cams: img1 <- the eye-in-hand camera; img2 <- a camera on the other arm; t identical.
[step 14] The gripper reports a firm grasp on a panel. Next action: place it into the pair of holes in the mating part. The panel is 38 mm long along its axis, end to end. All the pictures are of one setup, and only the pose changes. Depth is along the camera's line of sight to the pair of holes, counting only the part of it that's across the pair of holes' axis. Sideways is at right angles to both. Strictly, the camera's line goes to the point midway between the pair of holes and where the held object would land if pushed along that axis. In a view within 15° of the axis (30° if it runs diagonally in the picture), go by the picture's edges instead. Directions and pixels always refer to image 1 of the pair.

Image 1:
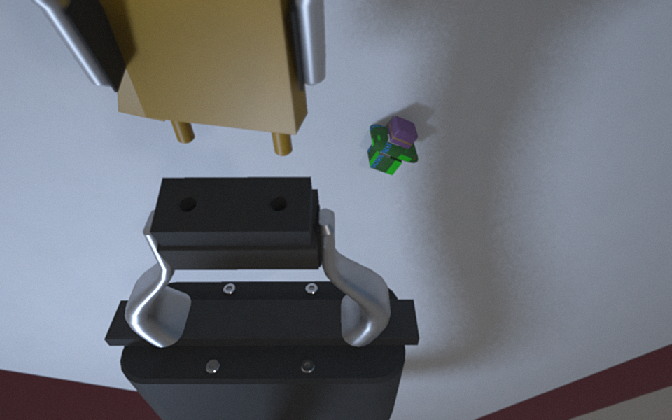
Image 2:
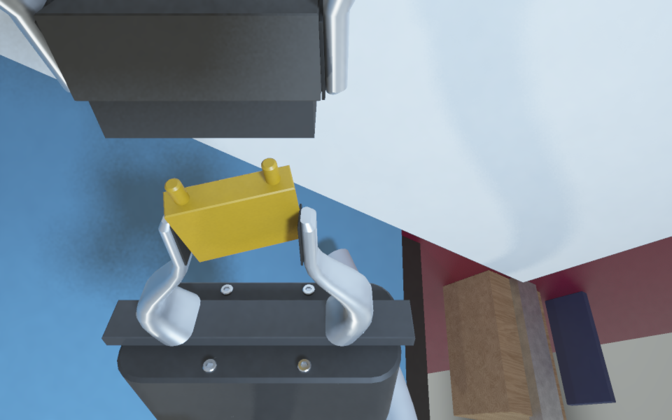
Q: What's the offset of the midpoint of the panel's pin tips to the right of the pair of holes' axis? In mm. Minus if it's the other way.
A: 5.6
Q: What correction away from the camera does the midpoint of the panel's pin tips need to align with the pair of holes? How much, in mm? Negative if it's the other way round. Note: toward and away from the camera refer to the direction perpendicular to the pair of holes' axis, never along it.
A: -2.3

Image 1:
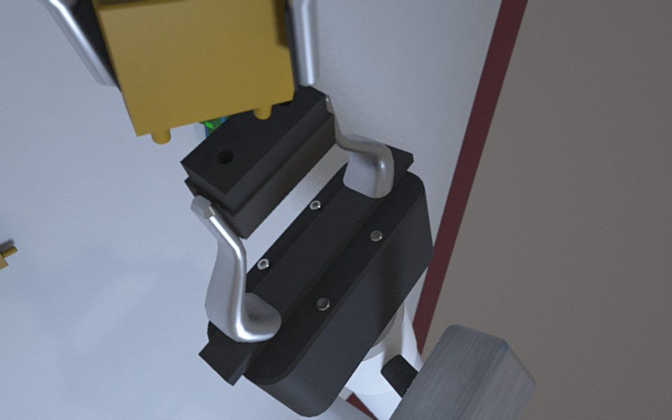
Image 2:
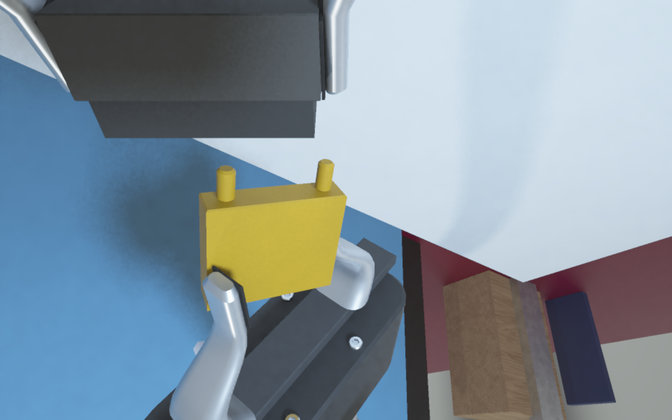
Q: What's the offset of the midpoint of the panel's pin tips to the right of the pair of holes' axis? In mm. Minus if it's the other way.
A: -9.8
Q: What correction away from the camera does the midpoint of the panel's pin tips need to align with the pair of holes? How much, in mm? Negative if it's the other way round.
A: 6.6
